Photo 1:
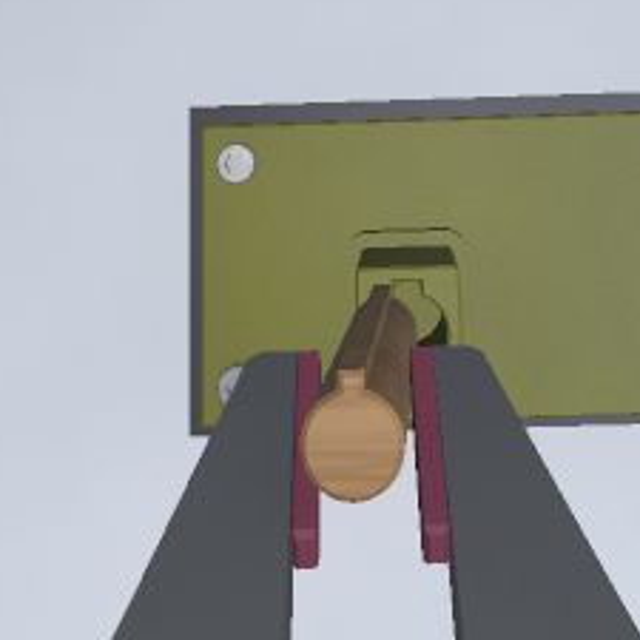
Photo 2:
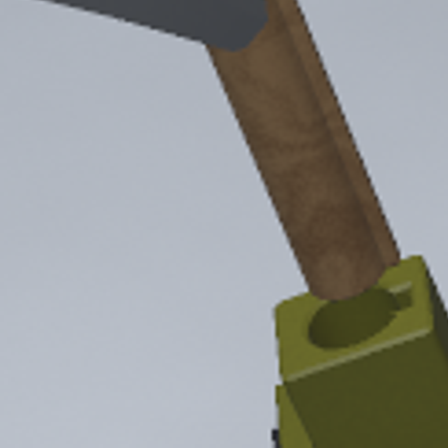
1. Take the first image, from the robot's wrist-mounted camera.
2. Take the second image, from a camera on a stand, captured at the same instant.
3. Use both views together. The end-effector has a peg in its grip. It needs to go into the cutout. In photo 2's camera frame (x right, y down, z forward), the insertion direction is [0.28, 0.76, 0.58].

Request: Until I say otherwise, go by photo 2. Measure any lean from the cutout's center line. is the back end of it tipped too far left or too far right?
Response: right
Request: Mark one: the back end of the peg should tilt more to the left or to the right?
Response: left
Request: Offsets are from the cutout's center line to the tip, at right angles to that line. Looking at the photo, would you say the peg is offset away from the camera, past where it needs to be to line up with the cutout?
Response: Yes
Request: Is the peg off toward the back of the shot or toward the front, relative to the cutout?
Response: Toward the back
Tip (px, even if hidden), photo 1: (383, 330)
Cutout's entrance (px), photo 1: (409, 333)
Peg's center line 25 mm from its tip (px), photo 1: (373, 369)
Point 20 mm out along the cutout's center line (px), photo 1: (410, 368)
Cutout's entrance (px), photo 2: (351, 314)
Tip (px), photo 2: (349, 277)
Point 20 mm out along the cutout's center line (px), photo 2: (277, 154)
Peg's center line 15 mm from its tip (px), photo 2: (297, 153)
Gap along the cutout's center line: 2 mm
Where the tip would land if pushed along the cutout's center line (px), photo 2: (356, 293)
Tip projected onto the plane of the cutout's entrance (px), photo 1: (384, 327)
